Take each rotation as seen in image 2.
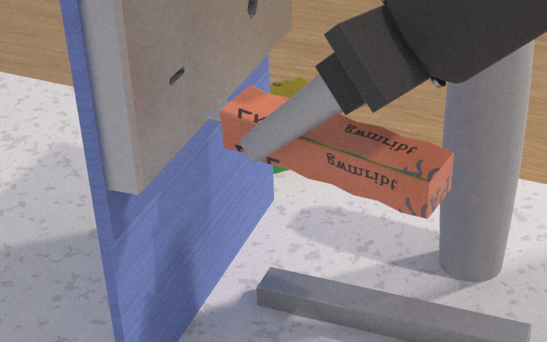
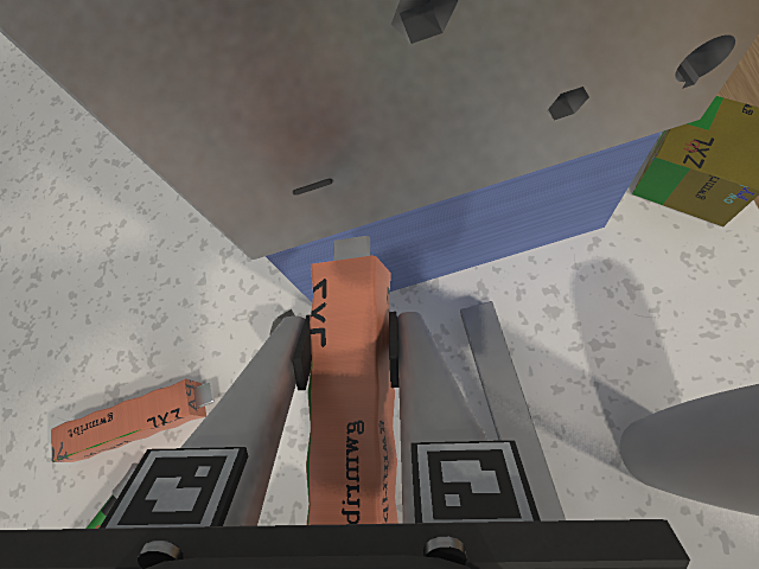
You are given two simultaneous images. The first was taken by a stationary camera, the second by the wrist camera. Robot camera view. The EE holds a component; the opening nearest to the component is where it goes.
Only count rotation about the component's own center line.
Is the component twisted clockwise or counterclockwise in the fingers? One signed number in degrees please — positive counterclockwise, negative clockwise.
14

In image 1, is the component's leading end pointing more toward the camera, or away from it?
away
